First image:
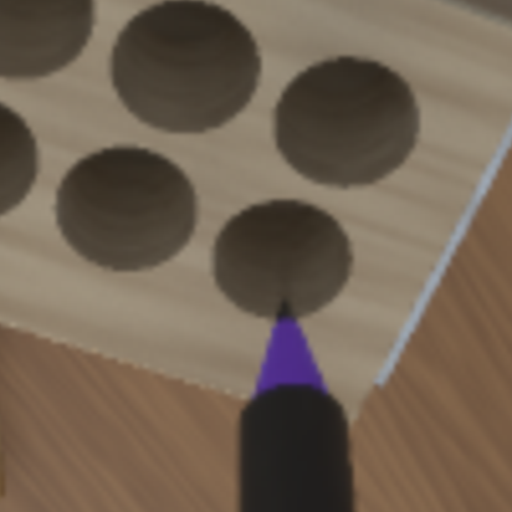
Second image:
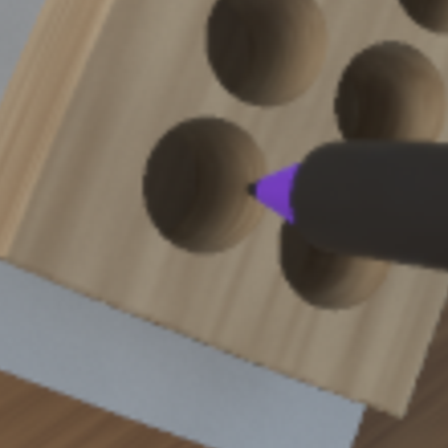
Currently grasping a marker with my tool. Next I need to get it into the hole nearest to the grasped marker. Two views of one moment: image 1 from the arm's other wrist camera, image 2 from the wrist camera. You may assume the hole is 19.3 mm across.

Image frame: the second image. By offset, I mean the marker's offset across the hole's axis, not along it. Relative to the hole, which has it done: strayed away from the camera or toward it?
away
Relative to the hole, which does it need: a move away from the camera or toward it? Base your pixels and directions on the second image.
toward
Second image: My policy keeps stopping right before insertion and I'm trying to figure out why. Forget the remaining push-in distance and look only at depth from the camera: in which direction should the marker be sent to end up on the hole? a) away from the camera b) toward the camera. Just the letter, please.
b
